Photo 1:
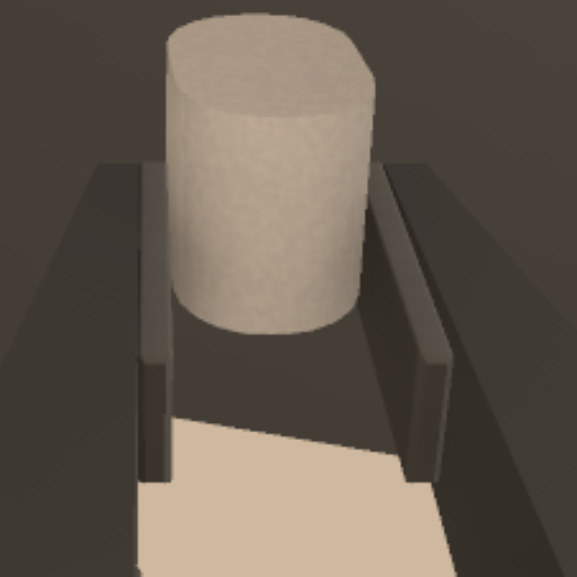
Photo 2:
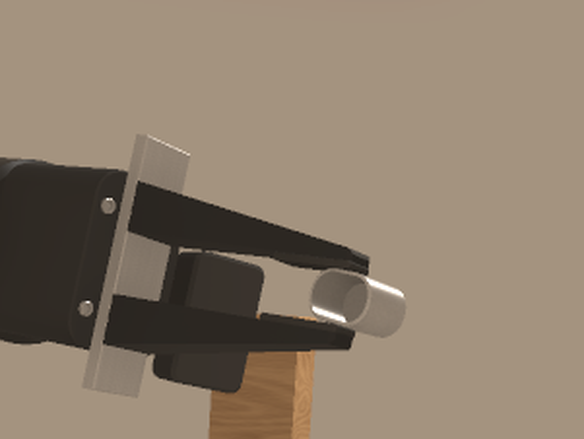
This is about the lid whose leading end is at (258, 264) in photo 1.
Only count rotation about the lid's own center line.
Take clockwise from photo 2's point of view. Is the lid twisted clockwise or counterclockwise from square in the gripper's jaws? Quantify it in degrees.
4 degrees clockwise
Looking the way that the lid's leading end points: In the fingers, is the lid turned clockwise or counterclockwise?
Counterclockwise
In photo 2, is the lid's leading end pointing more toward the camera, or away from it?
Toward
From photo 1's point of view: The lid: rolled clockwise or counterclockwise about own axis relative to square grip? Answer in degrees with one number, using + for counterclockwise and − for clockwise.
4
